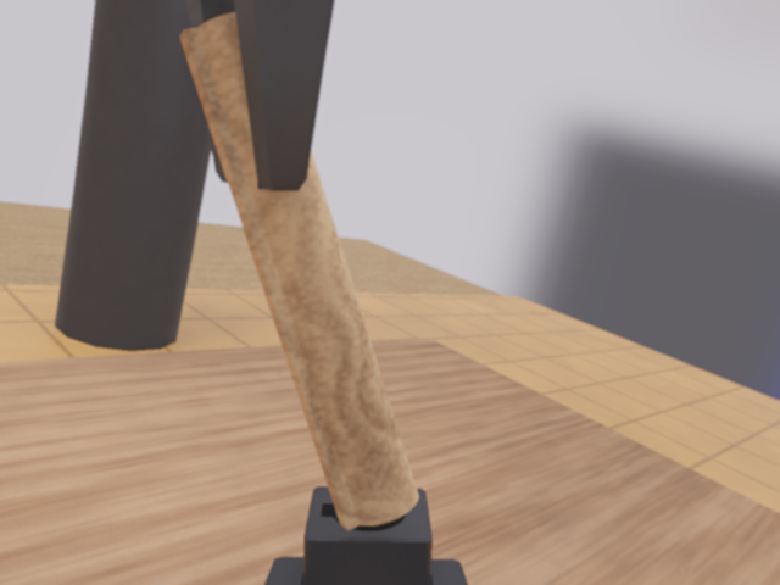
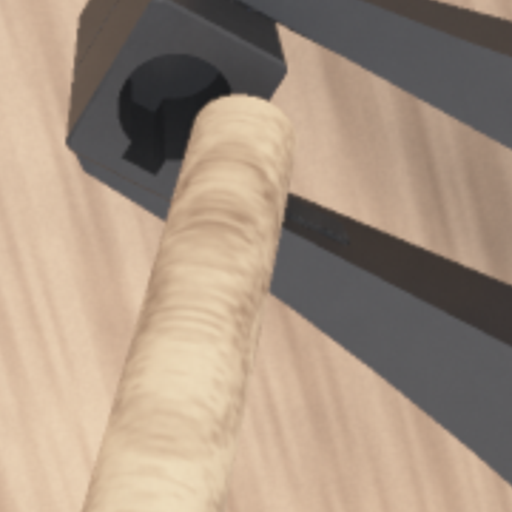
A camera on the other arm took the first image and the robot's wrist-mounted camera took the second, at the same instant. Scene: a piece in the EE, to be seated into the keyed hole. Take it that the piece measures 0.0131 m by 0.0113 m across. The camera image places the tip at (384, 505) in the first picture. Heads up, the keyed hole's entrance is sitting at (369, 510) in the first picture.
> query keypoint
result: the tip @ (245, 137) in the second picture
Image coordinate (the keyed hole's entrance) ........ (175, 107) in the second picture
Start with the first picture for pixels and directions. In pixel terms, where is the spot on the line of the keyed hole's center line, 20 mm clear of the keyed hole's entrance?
(372, 401)
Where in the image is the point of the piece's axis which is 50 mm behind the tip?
(289, 204)
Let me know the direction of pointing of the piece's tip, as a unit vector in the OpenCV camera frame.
[0.29, 0.95, 0.14]
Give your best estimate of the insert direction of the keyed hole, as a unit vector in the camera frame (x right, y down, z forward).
[-0.03, 0.98, 0.20]
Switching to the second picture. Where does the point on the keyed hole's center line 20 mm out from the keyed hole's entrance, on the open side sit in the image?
(180, 189)
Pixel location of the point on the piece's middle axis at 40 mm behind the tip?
(174, 426)
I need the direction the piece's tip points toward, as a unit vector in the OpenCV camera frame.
[0.19, -0.54, 0.82]
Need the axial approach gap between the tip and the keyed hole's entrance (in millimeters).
5.0 mm
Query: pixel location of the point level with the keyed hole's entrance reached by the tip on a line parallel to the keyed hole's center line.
(242, 118)
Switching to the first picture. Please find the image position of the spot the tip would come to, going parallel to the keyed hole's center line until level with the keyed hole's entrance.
(384, 533)
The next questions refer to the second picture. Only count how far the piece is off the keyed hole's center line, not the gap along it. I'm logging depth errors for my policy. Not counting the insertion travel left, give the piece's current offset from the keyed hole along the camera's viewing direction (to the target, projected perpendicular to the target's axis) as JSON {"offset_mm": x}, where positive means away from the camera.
{"offset_mm": 2.1}
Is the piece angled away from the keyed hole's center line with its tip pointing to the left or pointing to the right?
right
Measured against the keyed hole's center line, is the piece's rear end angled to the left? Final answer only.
yes
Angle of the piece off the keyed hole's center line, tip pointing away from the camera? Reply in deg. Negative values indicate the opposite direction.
-13
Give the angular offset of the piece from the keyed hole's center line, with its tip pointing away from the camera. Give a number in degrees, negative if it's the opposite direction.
-13
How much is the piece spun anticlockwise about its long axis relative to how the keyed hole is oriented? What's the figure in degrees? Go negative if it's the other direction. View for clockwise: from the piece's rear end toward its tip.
29
